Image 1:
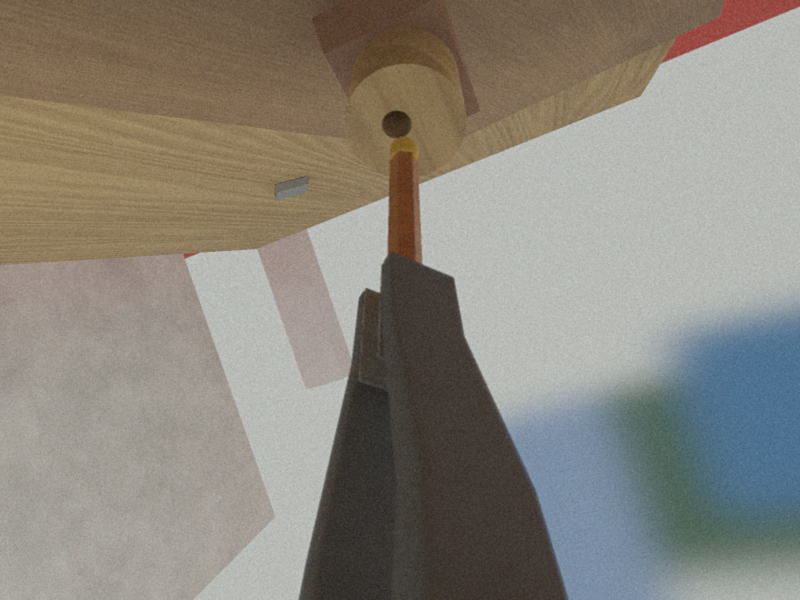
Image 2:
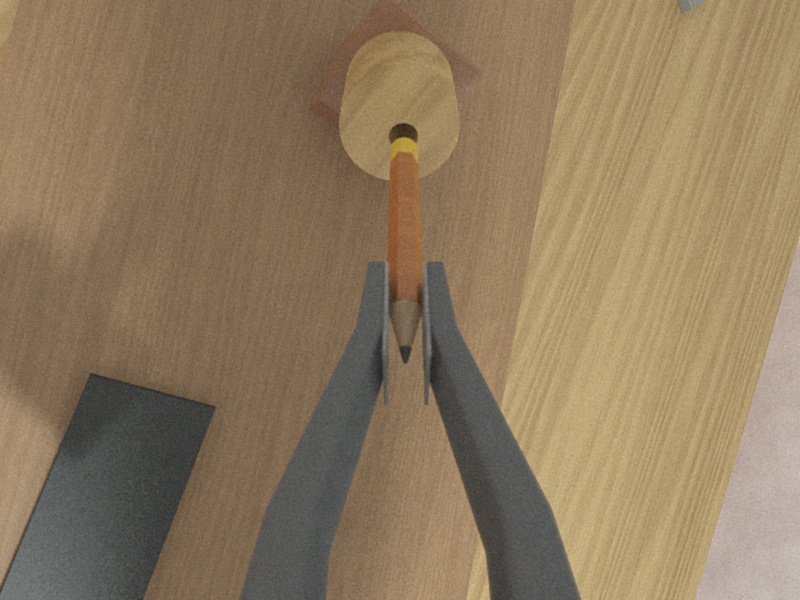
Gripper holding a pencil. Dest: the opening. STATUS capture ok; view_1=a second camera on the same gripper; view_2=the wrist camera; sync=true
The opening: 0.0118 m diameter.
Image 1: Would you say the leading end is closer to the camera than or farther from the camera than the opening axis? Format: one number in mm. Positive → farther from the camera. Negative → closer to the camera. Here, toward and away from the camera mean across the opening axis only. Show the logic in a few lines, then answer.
Image 1: leading end at (403, 148), opening at (396, 124)
Image 2: leading end at (404, 148), opening at (403, 136)
Let g be the gap along the axis, d the offset away from image 1's camera, and s the offset to the right in image 1
s ≈ 2.7 mm
In image 1 it looks 8.3 mm out along the axis: 0.45 g + 0.89 d - 0.01 s = 8.3
In image 2 it looks 4.3 mm out along the axis: 0.47 g - 0.41 d - 0.78 s = 4.3
Solving: g = 15.1 mm, d = 1.7 mm
Answer: 1.7
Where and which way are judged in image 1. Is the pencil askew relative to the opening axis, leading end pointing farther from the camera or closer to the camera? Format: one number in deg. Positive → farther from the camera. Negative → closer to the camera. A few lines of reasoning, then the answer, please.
Leading end at (403, 148)
50 mm back along its center line: (404, 229)
If it were straight, that would be at (404, 230)
The difference has a component of 0.3 px closer to the camera
At about 2.59 px/mm, that's 0.3 / 2.59 = 0.1 mm
Its back end leans asin(0.1 / 50) = 0° that way
Answer: 0
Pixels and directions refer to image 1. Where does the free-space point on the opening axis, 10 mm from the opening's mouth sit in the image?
(396, 137)
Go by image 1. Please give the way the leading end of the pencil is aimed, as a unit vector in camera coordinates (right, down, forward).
[0.00, -0.70, 0.71]
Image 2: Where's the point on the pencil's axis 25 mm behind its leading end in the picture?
(404, 185)
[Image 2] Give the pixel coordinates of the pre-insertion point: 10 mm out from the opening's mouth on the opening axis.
(403, 149)
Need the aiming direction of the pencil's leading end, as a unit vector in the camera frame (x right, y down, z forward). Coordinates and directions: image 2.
[0.00, -0.71, 0.71]
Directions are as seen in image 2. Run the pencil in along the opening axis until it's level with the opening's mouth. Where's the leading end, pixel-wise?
(403, 129)
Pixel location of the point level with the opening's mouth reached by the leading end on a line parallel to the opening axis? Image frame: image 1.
(403, 128)
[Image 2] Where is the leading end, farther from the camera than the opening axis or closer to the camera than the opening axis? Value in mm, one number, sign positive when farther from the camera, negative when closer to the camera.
-3.2
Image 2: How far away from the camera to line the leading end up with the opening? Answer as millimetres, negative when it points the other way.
3.2
